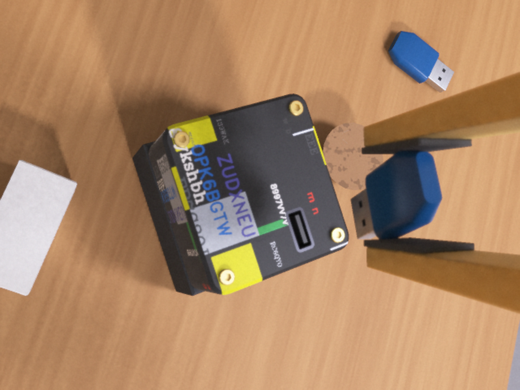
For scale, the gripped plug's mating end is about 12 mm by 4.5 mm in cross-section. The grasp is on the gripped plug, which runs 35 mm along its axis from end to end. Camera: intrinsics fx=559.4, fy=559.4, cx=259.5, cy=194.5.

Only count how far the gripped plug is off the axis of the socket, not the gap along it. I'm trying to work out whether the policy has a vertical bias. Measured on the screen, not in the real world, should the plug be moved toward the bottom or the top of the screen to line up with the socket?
Bottom

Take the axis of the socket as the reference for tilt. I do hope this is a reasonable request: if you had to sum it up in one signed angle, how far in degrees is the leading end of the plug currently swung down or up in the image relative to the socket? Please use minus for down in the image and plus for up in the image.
-11.9°

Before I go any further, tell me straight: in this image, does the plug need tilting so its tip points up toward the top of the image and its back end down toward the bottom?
Yes

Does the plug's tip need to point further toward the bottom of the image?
No

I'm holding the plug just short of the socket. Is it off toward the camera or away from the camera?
It's off away from the camera.

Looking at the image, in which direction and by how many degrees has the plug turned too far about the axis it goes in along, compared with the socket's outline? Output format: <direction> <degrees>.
clockwise 16.0

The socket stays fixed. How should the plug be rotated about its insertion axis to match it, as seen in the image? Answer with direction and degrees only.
counterclockwise 16.0 degrees

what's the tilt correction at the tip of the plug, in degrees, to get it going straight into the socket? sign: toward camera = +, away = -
+2.1°
